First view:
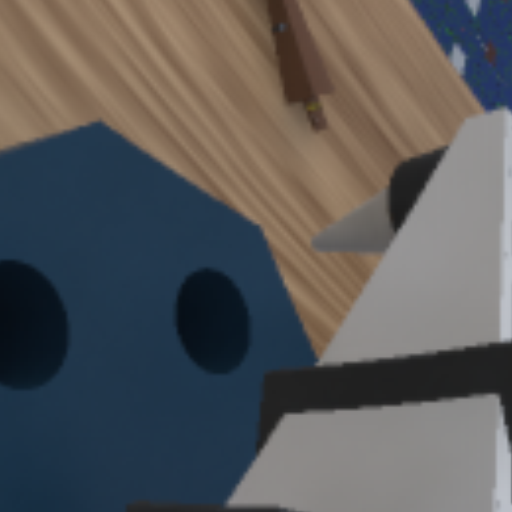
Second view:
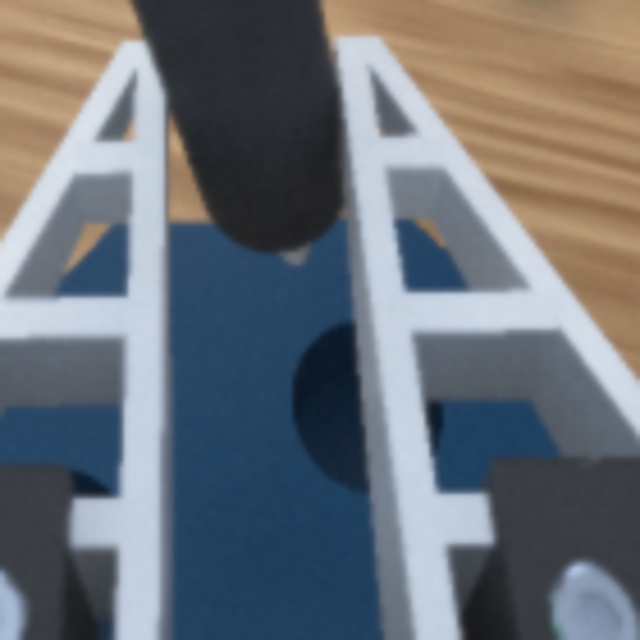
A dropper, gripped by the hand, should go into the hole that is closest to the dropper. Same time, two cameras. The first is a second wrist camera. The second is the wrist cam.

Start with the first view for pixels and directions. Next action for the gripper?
Swing the dropper's back end 3° down in the image and 5° farther from the camera, pivoting on its tip. Shift the dropper 9.4 mm down in the image and 3.7 mm farther from the camera. Then slide it straight in.

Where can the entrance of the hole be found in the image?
[214, 321]

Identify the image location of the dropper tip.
[316, 243]

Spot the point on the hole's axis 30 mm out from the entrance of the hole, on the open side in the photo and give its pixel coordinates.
[368, 299]

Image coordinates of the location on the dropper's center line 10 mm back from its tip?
[369, 229]

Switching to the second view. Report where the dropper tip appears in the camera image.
[296, 254]

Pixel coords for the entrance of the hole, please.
[366, 403]

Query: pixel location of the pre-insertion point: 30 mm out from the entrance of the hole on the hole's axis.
[373, 304]

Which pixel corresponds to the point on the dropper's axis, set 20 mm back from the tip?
[273, 171]

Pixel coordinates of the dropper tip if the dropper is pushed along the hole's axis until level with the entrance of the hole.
[298, 341]

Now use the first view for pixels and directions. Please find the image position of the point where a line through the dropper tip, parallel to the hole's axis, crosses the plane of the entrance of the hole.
[187, 266]

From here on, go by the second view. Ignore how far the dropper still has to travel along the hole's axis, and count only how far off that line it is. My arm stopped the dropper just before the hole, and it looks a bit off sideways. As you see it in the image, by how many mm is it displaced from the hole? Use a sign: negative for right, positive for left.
+8.3 mm

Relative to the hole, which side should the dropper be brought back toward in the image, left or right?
Right
